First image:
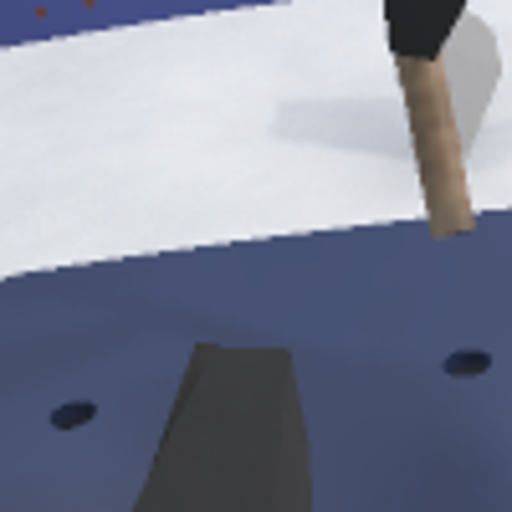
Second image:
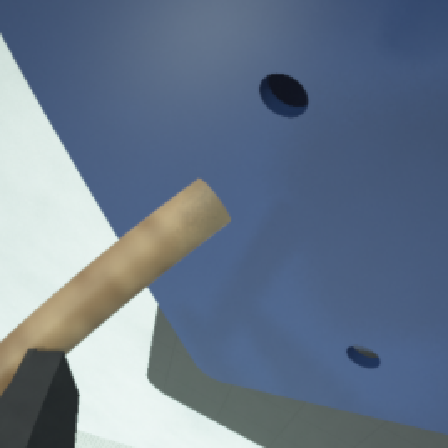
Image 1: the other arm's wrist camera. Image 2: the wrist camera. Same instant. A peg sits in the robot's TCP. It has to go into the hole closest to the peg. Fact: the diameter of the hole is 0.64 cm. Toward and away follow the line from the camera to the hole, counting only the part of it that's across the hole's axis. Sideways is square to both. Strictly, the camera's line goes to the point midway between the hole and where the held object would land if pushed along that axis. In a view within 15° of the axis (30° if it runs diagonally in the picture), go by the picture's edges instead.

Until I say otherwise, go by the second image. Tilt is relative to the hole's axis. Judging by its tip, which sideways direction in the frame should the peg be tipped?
Left
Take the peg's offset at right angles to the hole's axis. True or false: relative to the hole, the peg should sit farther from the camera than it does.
True
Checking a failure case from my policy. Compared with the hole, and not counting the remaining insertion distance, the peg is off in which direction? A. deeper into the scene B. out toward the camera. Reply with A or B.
B
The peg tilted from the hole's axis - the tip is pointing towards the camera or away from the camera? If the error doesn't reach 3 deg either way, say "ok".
Towards
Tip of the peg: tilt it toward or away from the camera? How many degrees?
Away, 27°
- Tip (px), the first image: (453, 233)
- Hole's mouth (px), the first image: (467, 363)
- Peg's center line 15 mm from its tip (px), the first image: (430, 112)
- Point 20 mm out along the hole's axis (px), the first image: (454, 223)
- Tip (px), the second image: (214, 200)
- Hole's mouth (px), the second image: (283, 95)
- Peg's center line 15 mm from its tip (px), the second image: (94, 294)
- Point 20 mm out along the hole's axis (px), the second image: (198, 201)
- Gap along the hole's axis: 19.4 mm
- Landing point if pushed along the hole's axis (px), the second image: (295, 97)
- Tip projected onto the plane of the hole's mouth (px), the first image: (466, 369)
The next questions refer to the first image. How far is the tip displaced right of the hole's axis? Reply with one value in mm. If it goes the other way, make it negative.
-0.2
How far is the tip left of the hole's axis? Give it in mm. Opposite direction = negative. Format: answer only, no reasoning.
0.2
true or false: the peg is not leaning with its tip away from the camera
true
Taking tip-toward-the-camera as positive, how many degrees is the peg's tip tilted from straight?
31 degrees
